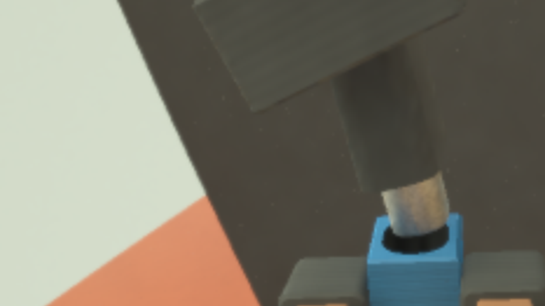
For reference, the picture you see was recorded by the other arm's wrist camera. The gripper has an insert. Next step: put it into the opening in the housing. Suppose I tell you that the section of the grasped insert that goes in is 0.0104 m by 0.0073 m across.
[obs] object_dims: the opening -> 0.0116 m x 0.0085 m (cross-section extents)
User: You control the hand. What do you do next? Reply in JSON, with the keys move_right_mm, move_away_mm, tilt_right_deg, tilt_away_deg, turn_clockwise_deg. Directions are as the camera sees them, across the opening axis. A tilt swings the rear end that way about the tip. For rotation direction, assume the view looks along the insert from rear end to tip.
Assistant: {"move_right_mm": -0.9, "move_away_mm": -1.9, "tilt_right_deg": 11, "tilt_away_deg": -4, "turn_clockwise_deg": -1}
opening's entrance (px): x=415, y=235
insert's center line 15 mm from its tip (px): x=392, y=111
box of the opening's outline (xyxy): [381, 218, 449, 254]
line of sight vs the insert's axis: 71.6 degrees
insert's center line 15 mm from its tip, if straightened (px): x=415, y=110
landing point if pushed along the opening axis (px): x=422, y=229
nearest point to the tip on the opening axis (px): x=415, y=227
